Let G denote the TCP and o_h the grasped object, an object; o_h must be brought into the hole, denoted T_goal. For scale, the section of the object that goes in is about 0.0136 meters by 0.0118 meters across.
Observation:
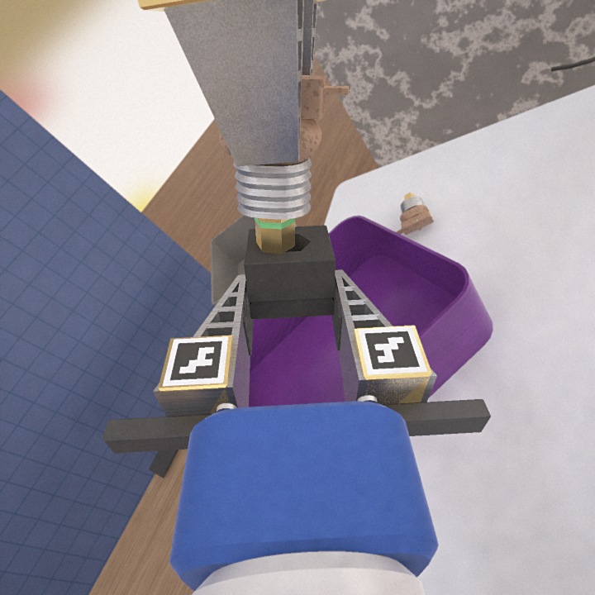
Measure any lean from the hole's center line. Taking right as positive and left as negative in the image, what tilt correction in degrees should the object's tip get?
2°

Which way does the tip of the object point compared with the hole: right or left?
Left

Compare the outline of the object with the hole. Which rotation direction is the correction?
Counterclockwise

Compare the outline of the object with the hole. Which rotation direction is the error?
Clockwise

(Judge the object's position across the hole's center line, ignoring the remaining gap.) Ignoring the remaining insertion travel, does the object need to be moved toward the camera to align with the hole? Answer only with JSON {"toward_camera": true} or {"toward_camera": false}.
{"toward_camera": false}

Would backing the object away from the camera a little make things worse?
No

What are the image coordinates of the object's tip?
(275, 245)

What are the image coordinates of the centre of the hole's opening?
(288, 242)

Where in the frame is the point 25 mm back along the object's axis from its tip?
(272, 172)

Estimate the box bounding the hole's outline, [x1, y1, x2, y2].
[267, 233, 309, 252]

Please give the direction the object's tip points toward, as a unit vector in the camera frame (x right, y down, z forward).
[0.00, 0.82, 0.58]

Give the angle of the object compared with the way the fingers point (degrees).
7 degrees

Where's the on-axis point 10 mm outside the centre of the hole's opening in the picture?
(287, 215)

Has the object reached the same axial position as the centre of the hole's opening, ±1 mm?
Yes

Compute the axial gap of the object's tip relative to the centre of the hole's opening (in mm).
0.4 mm

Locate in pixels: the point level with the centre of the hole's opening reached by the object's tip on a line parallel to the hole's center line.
(275, 246)

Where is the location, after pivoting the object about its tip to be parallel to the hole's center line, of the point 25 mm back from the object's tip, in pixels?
(270, 172)
